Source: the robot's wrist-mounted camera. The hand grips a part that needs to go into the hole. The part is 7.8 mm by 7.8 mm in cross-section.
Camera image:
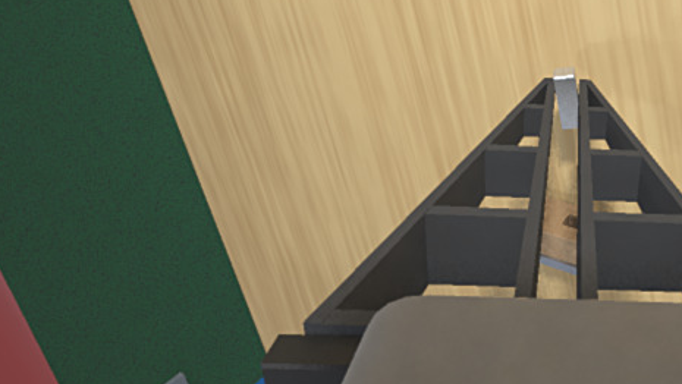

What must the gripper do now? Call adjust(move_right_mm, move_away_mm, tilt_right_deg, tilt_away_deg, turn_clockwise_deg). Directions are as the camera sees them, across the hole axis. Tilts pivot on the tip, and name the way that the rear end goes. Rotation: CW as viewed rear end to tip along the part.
adjust(0.4, 12.1, 8, 7, 25)
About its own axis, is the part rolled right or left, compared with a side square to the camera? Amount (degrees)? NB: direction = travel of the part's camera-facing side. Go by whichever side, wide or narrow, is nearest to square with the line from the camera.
Hard to tell from this view: probably between 19 degrees left and 12 degrees right. A closer look or another angle would help.
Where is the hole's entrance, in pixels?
[573, 221]
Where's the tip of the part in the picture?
[572, 123]
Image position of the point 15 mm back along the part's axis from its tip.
[567, 92]
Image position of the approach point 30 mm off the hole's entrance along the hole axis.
[573, 164]
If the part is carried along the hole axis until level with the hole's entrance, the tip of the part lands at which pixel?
[572, 239]
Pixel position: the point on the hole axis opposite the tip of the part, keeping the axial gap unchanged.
[573, 110]
